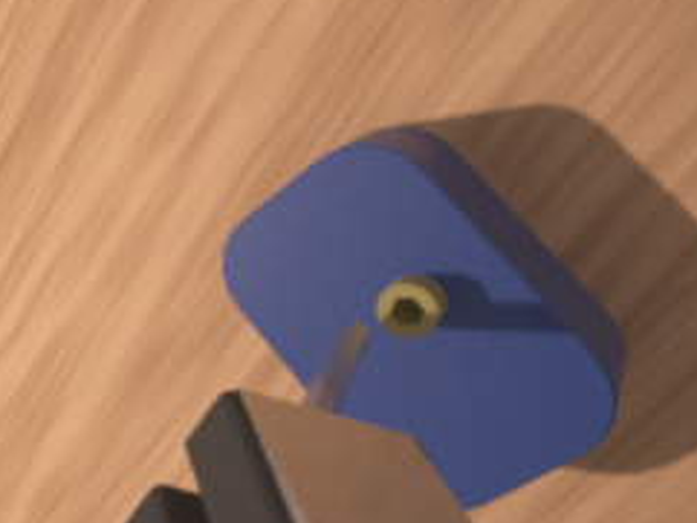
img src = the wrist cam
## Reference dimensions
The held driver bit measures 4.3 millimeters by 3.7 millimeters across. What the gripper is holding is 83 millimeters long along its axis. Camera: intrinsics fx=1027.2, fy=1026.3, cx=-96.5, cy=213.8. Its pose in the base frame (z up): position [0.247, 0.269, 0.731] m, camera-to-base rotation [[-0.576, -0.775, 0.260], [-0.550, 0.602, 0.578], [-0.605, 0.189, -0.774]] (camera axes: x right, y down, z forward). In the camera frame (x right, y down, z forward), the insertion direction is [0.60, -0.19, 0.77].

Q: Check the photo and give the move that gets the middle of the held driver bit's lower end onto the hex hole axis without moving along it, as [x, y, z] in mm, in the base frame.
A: [-1.8, -6.5, 0.0]
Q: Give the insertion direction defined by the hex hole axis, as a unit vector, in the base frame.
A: [0.00, 0.00, -1.00]
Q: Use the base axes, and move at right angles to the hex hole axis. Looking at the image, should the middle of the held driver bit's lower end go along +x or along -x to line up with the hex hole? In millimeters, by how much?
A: -x, 1.8 mm
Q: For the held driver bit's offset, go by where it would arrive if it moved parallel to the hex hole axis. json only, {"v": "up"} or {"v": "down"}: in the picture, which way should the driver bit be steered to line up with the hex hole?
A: {"v": "up"}
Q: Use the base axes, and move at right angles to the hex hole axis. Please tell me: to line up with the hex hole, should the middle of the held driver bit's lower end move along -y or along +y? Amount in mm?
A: -y, 6.5 mm
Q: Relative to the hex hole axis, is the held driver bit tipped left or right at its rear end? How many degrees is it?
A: Right, 6 degrees
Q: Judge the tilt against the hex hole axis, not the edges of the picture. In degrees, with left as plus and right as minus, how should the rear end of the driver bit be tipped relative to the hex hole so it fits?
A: +6°
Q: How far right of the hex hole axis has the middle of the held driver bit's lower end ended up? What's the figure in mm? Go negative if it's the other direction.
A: -5.8
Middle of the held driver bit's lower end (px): (355, 333)
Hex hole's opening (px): (407, 311)
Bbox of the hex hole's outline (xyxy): [390, 297, 424, 325]
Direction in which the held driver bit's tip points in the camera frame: [0.51, -0.21, 0.83]
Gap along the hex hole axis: 4.4 mm
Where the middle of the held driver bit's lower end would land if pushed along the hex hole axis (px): (362, 325)
